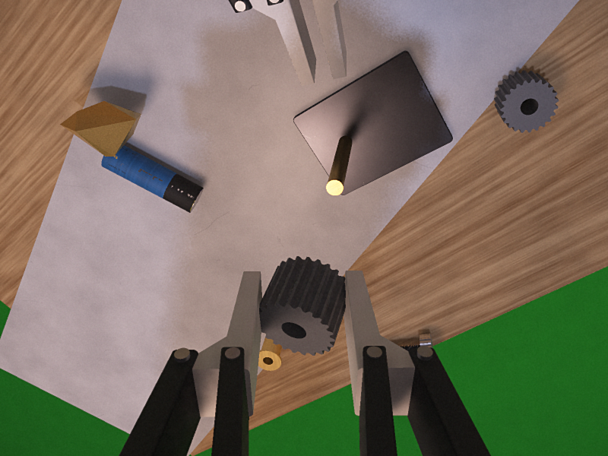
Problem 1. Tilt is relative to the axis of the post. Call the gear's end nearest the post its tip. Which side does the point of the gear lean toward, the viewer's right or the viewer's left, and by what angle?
The viewer's right, 6.8°
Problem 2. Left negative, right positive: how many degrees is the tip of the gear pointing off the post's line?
6.8°
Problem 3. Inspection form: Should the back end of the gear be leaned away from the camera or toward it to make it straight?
The back end should be leaned 15.6° toward the camera.
